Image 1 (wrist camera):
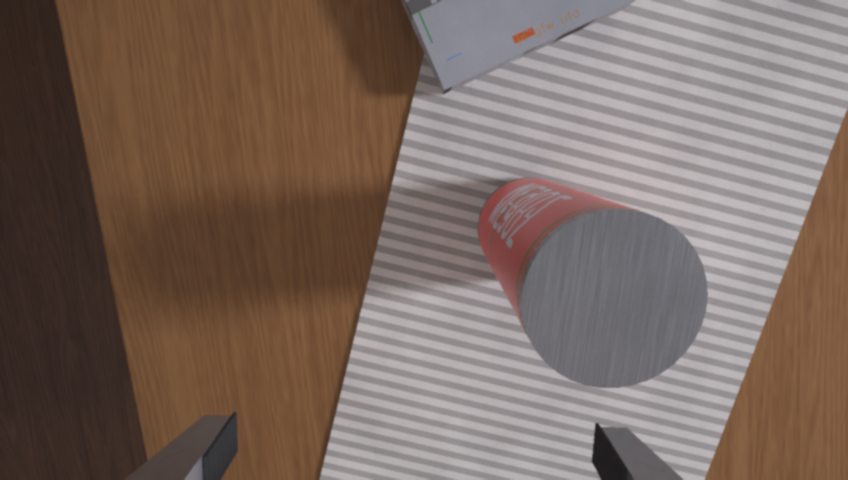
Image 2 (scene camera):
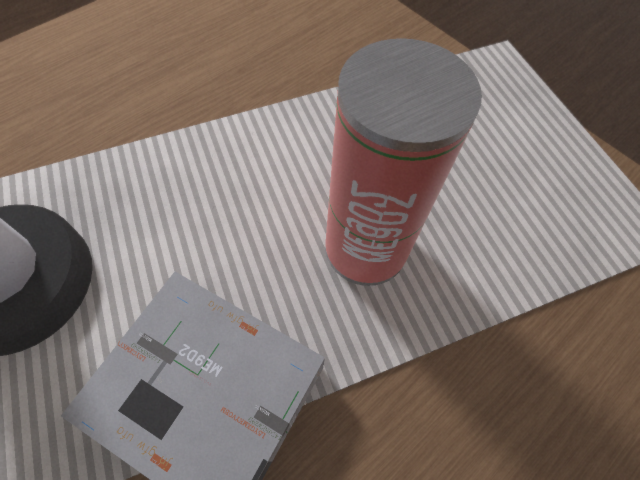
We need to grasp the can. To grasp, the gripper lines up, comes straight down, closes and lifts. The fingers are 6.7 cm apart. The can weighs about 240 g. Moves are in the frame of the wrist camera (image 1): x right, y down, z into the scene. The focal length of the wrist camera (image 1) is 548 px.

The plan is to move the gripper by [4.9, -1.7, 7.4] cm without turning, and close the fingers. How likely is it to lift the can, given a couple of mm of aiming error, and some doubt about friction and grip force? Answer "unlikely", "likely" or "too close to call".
too close to call
